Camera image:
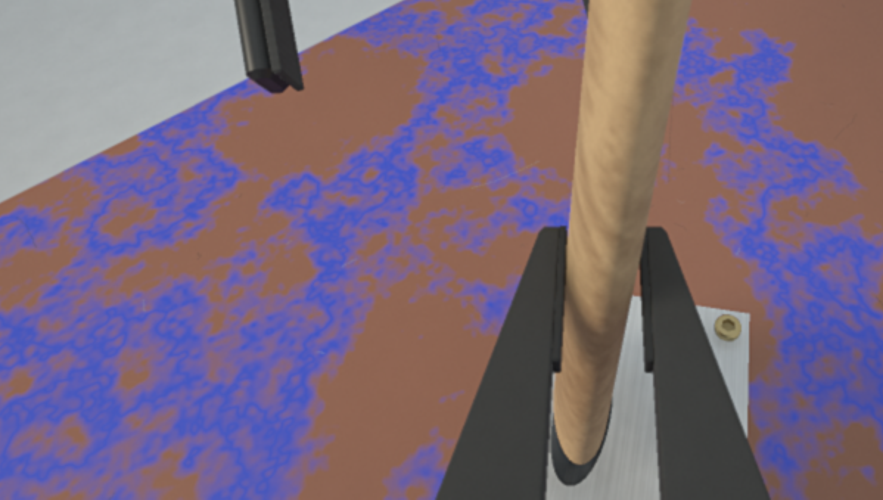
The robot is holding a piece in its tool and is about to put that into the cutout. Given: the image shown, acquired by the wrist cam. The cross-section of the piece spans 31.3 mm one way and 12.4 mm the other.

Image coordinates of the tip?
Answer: (581, 392)
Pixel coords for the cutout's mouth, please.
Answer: (582, 412)
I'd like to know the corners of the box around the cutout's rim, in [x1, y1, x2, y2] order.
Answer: [550, 349, 612, 485]
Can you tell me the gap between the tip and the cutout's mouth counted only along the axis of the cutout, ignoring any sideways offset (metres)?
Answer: 0.0103
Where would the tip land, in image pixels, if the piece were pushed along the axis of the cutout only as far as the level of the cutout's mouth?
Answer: (582, 412)
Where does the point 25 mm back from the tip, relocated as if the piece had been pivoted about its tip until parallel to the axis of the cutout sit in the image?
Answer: (578, 337)
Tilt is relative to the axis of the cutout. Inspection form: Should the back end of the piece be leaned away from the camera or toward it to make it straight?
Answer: The back end should be leaned 5° toward the camera.
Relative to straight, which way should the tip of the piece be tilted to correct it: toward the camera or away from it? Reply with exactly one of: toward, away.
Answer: away
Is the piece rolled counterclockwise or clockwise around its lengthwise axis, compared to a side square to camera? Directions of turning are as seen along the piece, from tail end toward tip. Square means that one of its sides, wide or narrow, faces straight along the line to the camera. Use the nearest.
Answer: counterclockwise
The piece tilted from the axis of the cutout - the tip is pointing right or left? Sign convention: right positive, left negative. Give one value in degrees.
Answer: -6
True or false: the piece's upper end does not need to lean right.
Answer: true
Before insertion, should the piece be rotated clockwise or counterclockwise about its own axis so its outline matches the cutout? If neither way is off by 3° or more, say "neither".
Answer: clockwise
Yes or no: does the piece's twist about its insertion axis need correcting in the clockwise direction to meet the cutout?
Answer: Yes
